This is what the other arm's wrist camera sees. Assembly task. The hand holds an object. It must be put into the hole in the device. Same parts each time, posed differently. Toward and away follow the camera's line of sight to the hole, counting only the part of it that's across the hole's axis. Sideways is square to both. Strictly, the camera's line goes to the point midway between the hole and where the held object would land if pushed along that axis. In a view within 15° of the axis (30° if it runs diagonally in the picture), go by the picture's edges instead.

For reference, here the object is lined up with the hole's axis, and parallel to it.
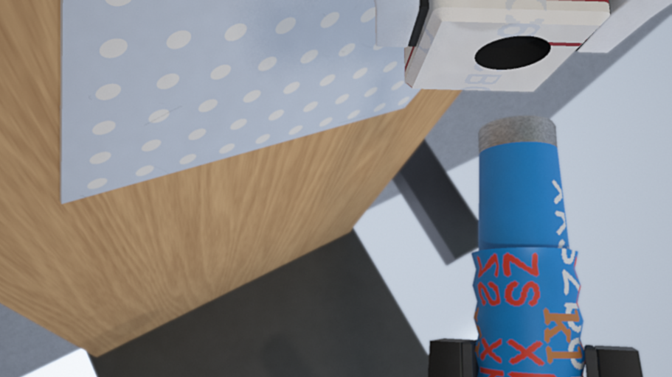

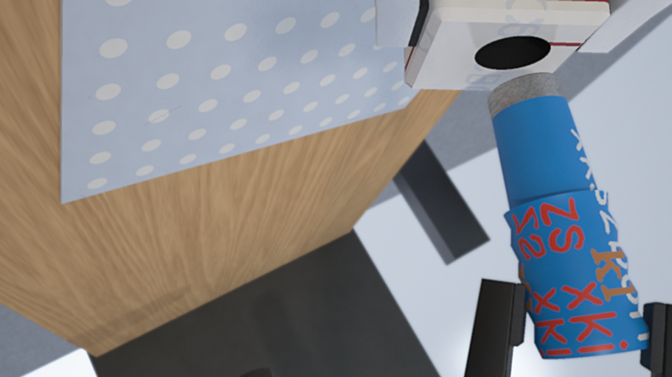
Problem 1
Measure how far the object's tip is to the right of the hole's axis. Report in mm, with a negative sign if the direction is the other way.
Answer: 2.2
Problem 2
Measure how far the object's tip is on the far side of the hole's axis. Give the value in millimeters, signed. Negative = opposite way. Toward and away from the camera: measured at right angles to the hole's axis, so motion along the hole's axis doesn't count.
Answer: 3.1
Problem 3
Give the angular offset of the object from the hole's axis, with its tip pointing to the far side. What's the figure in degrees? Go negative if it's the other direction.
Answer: 0.6
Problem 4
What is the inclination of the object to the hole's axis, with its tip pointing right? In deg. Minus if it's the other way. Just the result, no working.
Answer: -10.0
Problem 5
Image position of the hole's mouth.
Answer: (511, 53)

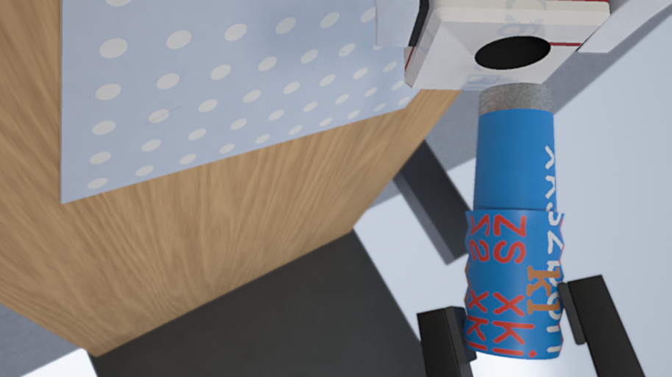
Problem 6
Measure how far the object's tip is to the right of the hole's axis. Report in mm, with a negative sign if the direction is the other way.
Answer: 0.4
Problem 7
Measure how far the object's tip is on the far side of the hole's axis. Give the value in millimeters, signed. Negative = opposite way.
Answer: 3.6
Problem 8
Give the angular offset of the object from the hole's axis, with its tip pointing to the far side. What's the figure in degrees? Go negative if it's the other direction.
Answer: -6.9
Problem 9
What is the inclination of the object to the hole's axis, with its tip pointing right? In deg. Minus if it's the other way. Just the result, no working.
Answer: 3.7
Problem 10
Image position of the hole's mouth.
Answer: (511, 53)

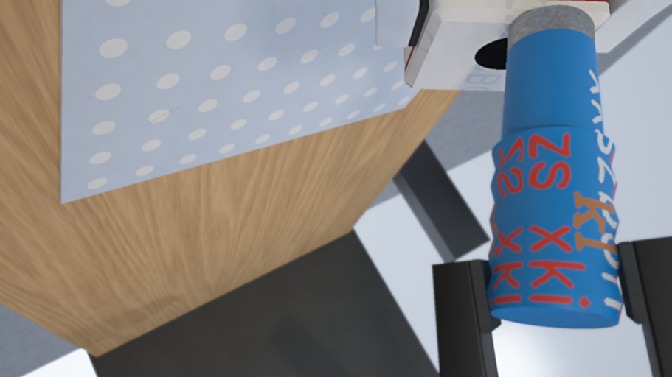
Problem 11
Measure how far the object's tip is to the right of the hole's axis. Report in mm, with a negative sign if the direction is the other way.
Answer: 9.5
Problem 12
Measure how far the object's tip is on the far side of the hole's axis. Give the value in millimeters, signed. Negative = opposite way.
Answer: -12.9
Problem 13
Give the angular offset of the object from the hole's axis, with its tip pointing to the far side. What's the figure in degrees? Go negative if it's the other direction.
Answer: 9.9
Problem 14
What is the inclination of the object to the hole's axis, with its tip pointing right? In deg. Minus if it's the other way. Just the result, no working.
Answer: 3.1
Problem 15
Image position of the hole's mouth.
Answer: (511, 53)

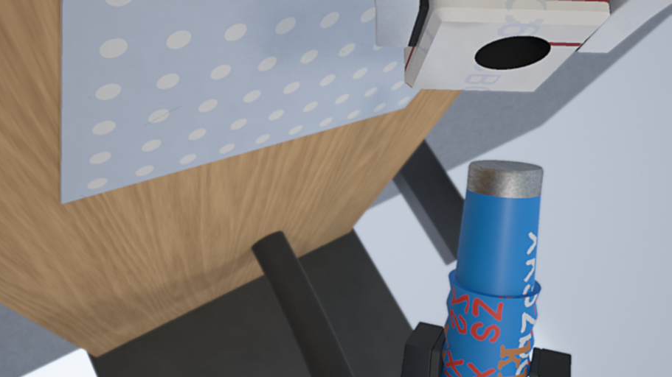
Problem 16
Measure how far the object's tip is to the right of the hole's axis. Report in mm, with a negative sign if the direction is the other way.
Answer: -3.1
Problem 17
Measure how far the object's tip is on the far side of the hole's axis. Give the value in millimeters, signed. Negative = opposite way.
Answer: 3.7
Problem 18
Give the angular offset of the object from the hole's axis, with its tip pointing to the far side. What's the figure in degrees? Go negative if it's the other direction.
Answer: -23.4
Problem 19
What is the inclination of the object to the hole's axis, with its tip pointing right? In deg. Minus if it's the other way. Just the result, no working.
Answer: 8.5
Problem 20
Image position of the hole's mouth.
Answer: (511, 53)
